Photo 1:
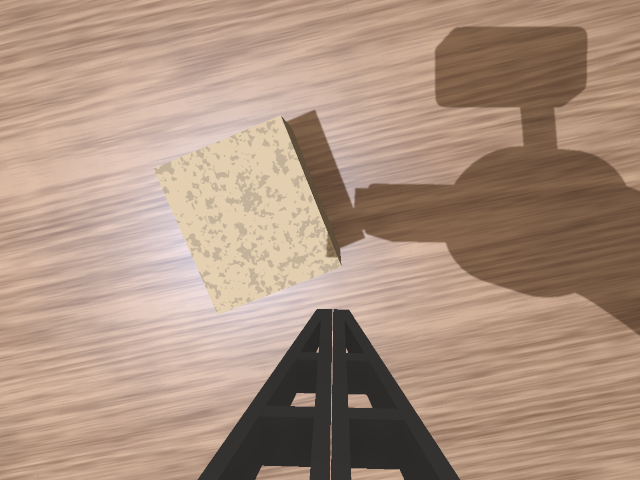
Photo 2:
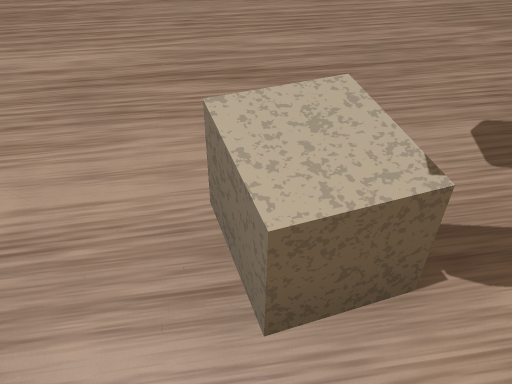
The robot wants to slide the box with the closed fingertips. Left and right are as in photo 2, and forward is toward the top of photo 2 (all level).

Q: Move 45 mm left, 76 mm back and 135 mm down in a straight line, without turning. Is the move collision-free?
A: Yes
